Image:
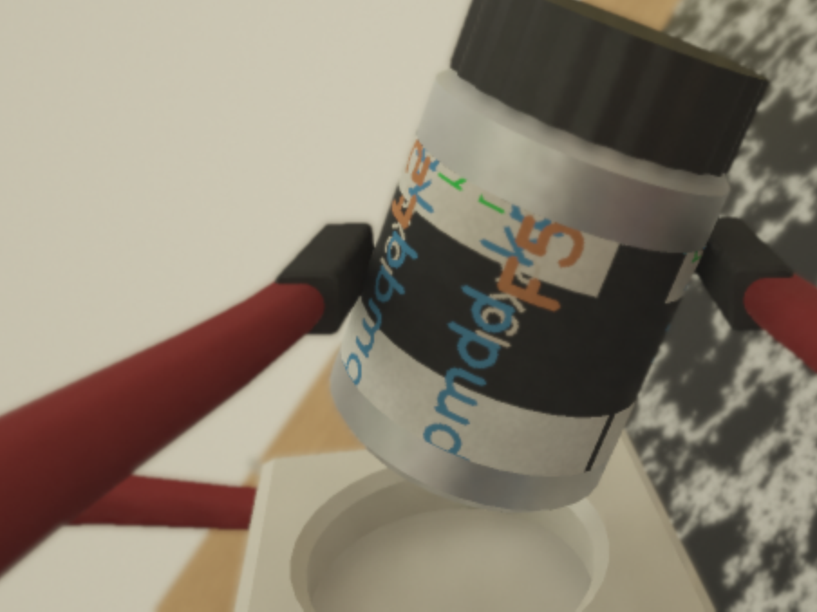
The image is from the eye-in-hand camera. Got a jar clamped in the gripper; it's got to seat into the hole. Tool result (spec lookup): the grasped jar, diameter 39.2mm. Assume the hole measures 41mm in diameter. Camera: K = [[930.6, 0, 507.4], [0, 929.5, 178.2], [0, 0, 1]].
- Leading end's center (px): [463, 426]
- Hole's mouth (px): [451, 543]
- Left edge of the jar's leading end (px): [340, 391]
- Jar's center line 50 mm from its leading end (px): [599, 87]
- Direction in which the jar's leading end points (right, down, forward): [-0.35, 0.91, 0.24]
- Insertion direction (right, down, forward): [0.02, 0.96, 0.27]
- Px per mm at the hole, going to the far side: 4.5

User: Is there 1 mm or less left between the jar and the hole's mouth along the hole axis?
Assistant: No
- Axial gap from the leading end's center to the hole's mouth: 19 mm
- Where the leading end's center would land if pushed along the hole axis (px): [468, 543]
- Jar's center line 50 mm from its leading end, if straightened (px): [449, 63]

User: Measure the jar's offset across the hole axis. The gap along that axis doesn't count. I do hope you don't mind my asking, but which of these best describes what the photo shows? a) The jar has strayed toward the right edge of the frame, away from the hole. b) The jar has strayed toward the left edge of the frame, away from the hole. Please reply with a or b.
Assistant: a

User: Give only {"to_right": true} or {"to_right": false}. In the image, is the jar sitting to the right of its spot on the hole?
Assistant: {"to_right": true}

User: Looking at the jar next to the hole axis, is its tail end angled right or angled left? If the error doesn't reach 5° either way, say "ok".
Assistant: Right

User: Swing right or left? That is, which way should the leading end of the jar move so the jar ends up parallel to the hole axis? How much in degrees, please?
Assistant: Right, 22°
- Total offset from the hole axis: 2 mm
